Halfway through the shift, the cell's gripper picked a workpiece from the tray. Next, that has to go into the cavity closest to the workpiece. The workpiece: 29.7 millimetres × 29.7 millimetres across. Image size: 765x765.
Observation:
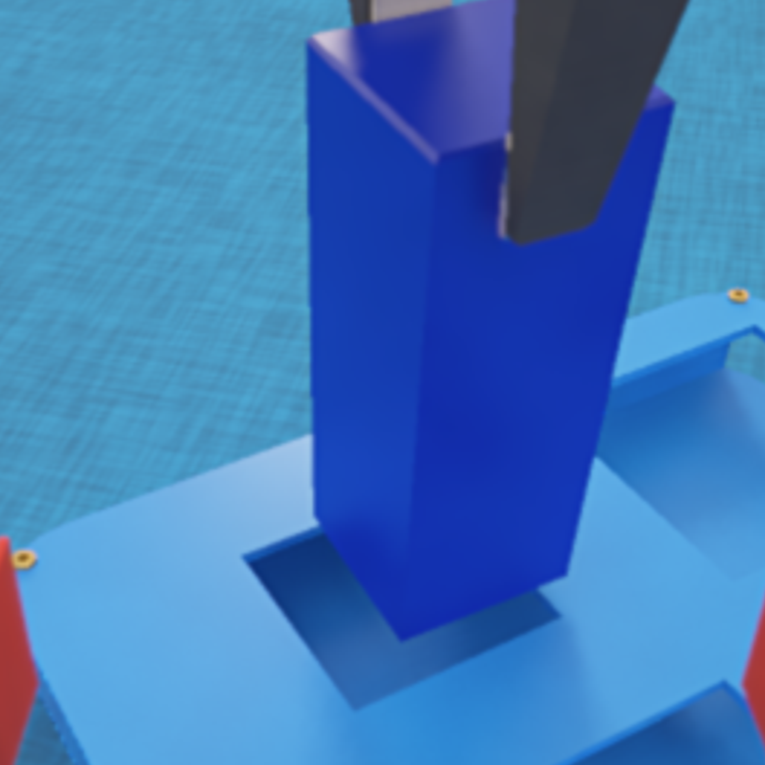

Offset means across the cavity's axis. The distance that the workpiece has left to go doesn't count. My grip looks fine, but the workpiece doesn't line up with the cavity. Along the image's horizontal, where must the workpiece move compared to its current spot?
To the left of it.
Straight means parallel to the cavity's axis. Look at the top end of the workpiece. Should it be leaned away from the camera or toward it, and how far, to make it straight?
Away from the camera, 3 degrees
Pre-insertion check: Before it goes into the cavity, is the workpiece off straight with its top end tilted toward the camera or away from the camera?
Its top end is tilted 3° toward the camera.
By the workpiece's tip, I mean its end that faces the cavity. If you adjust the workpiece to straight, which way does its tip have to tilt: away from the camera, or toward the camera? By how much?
Toward the camera, 3 degrees
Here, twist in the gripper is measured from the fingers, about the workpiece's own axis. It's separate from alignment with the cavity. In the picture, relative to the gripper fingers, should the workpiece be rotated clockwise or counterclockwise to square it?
It should be rotated clockwise.
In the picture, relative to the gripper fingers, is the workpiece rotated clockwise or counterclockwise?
It's rotated counterclockwise.
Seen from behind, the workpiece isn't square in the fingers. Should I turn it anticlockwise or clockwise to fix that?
clockwise
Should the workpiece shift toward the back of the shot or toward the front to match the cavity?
Toward the front
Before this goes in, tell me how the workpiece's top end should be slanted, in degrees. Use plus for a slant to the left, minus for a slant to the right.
+2°
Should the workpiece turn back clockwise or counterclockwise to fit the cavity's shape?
counterclockwise
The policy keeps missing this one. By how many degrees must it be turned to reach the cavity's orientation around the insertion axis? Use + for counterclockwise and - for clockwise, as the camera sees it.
2°
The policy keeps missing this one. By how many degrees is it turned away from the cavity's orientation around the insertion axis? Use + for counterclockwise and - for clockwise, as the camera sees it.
-2°
